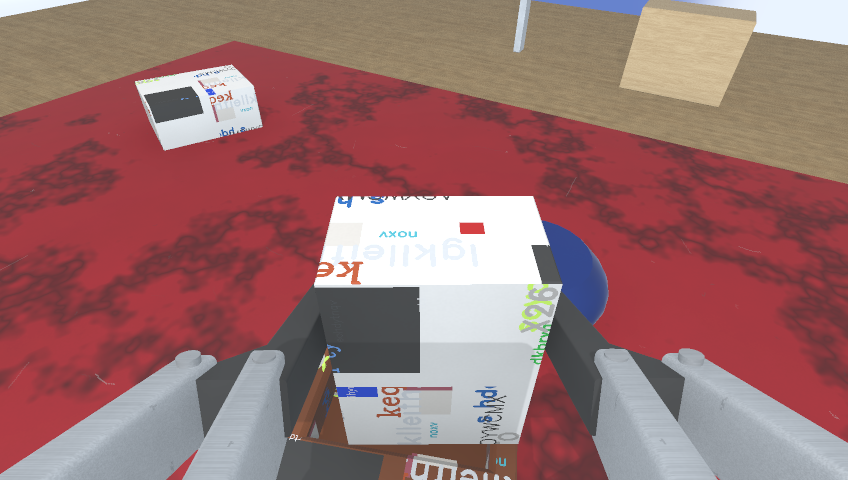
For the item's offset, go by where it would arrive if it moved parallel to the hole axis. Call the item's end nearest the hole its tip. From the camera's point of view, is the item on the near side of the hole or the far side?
The near side.
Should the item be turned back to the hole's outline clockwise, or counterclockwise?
clockwise
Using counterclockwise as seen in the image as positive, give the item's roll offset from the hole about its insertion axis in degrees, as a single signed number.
9.9
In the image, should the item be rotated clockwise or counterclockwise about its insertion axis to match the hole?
clockwise
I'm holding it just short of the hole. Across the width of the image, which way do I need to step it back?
To the left.
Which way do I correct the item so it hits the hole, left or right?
left
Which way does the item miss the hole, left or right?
right
